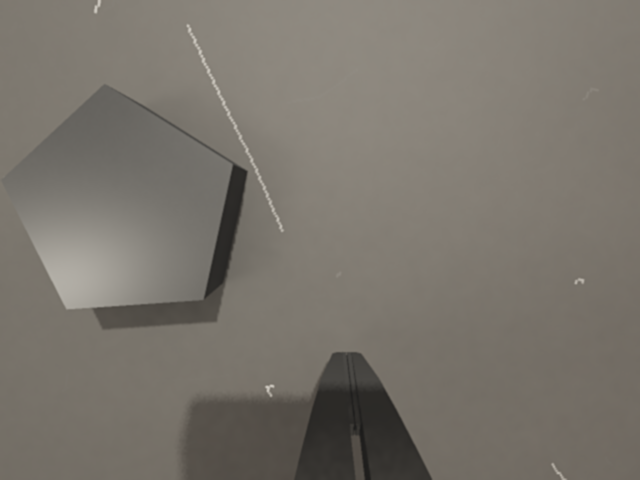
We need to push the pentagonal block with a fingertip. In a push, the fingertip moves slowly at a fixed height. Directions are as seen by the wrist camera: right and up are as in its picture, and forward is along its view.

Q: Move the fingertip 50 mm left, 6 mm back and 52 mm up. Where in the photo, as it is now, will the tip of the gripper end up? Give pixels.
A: (188, 199)

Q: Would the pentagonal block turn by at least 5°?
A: Yes

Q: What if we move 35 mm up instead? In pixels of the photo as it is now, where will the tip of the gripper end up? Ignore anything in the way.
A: (346, 250)

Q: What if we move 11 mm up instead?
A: (346, 323)

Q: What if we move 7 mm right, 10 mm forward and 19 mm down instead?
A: (362, 396)

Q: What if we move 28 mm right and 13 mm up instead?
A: (430, 315)
